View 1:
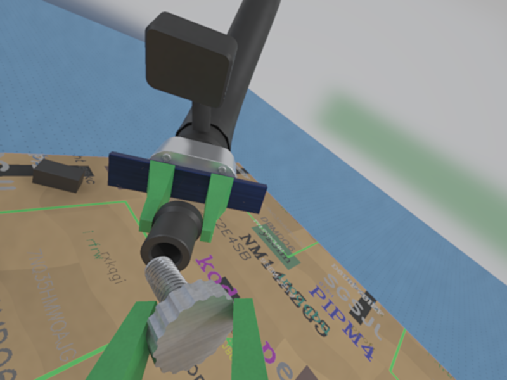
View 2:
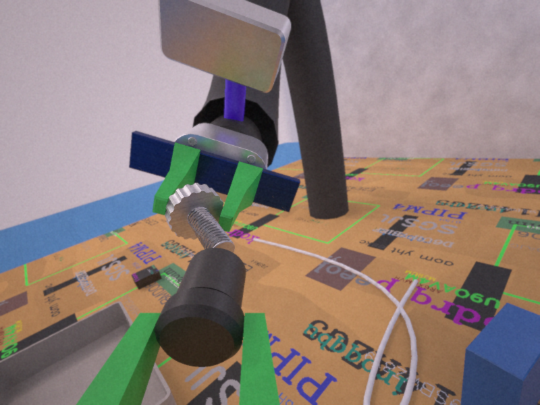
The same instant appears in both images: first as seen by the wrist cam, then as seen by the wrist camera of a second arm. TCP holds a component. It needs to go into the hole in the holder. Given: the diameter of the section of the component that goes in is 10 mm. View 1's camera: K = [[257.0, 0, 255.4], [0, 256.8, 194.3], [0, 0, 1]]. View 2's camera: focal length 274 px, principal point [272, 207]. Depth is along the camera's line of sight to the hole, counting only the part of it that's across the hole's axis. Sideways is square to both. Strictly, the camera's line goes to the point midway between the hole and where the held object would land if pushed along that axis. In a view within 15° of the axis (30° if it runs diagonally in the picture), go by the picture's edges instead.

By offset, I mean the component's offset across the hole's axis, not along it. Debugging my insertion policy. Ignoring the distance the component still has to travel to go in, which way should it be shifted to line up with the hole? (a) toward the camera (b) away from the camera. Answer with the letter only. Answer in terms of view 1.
b
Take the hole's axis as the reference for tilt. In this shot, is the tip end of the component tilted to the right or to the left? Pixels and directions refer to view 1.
It's tilted to the left.
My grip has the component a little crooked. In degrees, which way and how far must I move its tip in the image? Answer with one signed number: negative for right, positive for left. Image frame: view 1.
-31°
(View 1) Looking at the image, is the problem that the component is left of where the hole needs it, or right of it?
It's left of it.
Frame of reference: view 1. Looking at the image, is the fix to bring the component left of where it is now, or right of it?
The fix is to bring it right.
